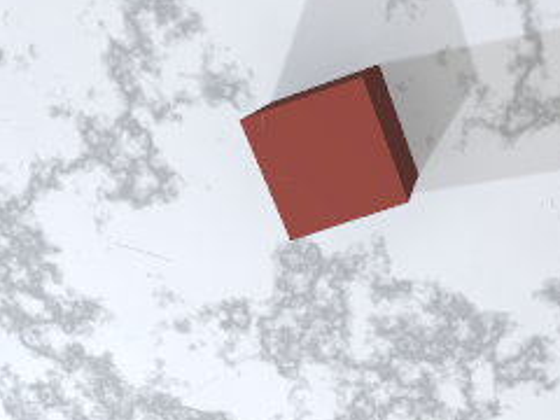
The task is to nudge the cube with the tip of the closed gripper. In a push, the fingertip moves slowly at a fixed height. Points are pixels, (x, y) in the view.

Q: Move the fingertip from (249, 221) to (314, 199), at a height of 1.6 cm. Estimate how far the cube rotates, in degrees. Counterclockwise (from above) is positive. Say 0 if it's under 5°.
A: 17
